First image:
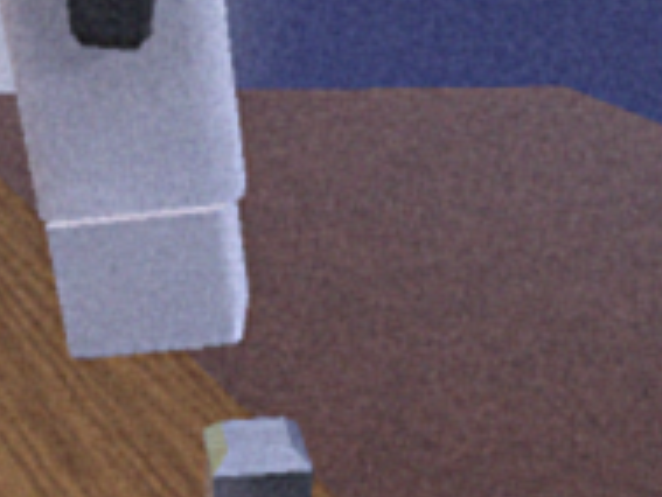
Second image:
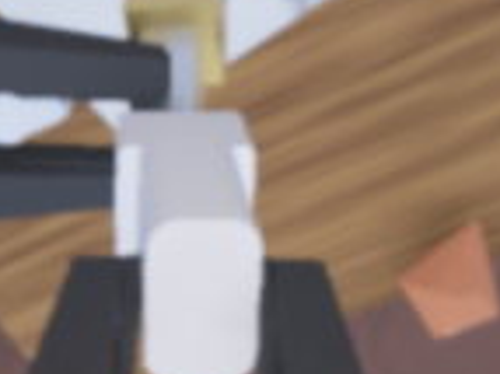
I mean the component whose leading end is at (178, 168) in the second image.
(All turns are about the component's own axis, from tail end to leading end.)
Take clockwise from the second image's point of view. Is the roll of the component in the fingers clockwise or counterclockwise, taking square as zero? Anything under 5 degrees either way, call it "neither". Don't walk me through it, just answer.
neither
